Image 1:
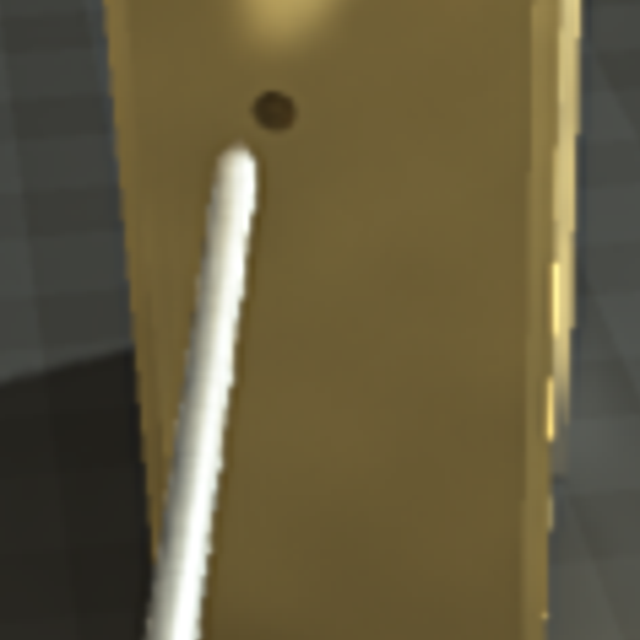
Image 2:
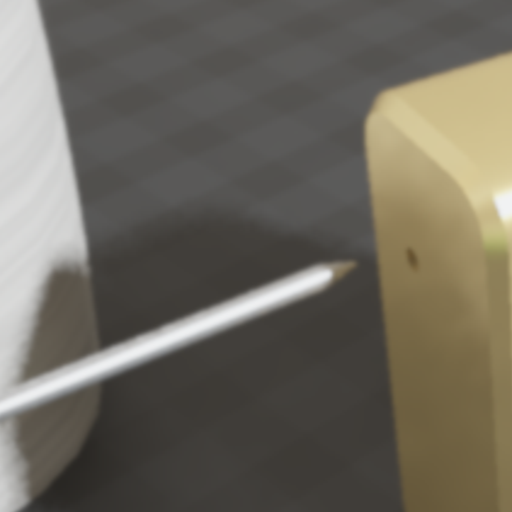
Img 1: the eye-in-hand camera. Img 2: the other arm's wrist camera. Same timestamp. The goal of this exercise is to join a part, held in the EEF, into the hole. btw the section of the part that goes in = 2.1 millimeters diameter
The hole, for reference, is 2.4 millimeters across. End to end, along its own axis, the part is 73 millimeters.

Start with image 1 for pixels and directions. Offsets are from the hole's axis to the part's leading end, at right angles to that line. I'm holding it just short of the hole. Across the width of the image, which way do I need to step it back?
To the right.
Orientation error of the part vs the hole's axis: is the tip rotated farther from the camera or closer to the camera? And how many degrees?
1 degree closer
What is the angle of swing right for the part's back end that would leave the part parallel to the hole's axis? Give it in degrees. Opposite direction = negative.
-2
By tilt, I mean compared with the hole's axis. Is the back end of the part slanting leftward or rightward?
It slants rightward.
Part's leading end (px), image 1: (239, 140)
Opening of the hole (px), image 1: (274, 112)
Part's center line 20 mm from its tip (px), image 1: (212, 339)
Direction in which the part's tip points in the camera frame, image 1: [0.01, -0.65, 0.76]
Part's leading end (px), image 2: (354, 263)
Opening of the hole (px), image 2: (412, 260)
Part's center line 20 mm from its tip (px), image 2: (150, 346)
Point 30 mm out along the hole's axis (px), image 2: (99, 373)
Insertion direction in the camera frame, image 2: [0.83, -0.33, 0.46]
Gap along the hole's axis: 5.3 mm
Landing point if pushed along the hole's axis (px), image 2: (405, 245)
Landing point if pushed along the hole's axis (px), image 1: (250, 96)
